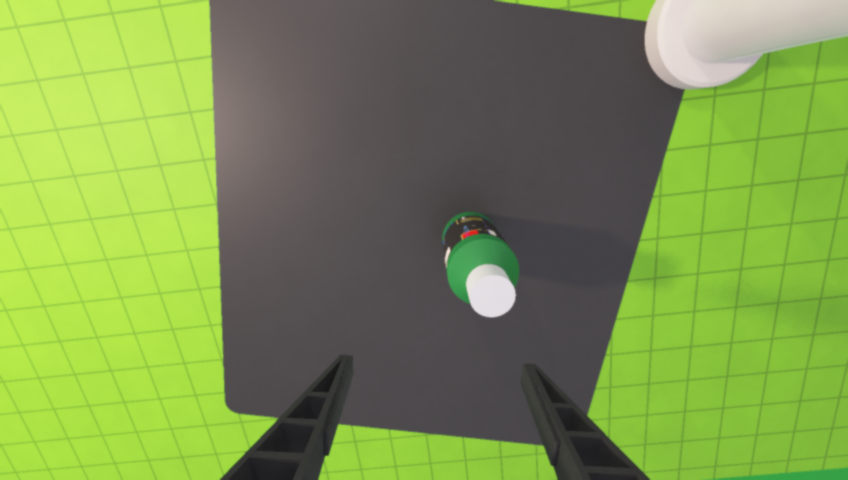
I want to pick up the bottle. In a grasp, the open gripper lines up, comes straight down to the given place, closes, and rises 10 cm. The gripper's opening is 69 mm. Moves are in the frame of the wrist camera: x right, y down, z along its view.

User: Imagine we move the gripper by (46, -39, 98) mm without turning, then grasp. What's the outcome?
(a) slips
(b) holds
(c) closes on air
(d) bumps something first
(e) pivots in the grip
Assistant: a

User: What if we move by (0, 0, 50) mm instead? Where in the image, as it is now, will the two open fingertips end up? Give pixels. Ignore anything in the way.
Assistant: (370, 334) and (497, 340)

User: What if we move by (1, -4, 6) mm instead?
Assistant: (357, 349) and (519, 357)

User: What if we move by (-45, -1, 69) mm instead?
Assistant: (299, 324) and (415, 330)

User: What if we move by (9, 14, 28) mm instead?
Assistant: (382, 374) and (524, 381)

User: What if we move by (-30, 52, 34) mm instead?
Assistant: (306, 445) and (443, 451)

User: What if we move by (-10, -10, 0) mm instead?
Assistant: (328, 341) and (496, 349)

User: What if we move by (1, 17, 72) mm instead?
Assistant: (378, 352) and (492, 357)

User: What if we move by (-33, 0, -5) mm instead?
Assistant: (268, 369) and (442, 377)
